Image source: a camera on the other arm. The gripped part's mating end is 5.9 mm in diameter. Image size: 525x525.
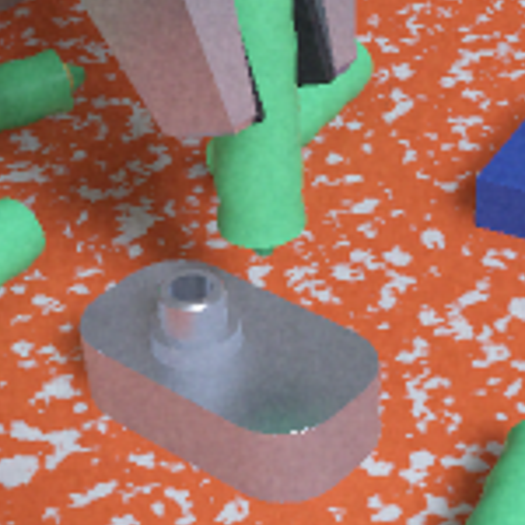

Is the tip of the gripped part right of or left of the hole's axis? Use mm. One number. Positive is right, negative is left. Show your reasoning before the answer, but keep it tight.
Bottom at (264, 251), hole at (190, 287)
Gap along the axis ≈ 2.7 mm
Pushed straight in, it lands at (265, 266)
Its miss has a component of 76.6 px right
Scale that way ≈ 6.65 px/mm
Offset = 76.6 / 6.65 = 11.5 mm
=> 11.5

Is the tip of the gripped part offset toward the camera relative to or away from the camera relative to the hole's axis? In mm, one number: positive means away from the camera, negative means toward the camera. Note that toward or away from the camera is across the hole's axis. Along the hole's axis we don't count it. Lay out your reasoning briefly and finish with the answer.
Bottom at (264, 251), hole at (190, 287)
Gap along the axis ≈ 2.7 mm
Pushed straight in, it lands at (265, 266)
Its miss has a component of 14.6 px away from the camera
Scale that way ≈ 3.92 px/mm
Offset = 14.6 / 3.92 = 3.7 mm
=> 3.7
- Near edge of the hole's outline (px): (191, 301)
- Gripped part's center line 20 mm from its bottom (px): (255, 135)
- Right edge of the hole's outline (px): (212, 285)
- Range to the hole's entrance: 23.4 cm
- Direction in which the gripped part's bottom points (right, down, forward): [0.07, 0.74, 0.67]
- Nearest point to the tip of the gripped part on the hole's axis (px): (188, 273)
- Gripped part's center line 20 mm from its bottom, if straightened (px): (255, 135)
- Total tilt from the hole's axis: 0°
